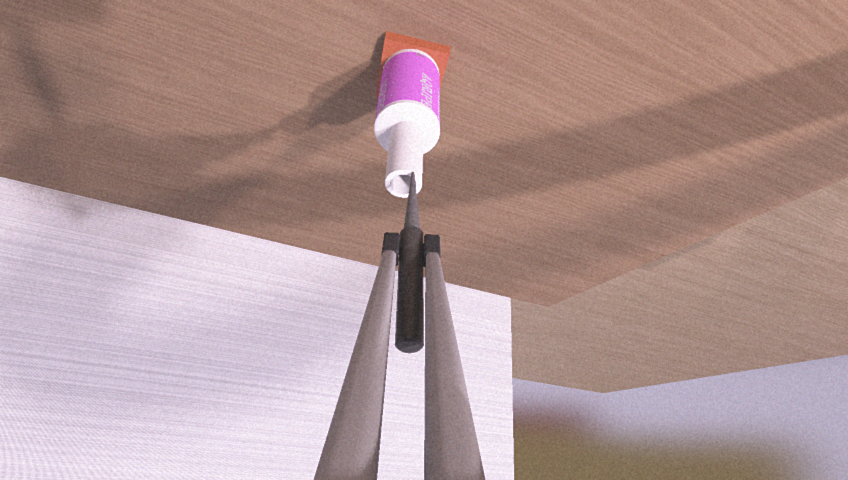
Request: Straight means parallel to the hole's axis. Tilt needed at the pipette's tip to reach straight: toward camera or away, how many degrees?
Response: Toward, 2°
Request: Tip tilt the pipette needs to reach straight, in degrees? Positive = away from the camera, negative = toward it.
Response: -2°
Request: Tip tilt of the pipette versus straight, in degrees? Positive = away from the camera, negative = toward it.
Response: +2°
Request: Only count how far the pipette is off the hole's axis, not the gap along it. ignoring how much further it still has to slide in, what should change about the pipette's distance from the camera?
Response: make it farther
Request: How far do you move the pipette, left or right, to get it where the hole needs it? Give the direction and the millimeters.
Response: 4.8 mm left
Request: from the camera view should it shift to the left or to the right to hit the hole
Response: to the left
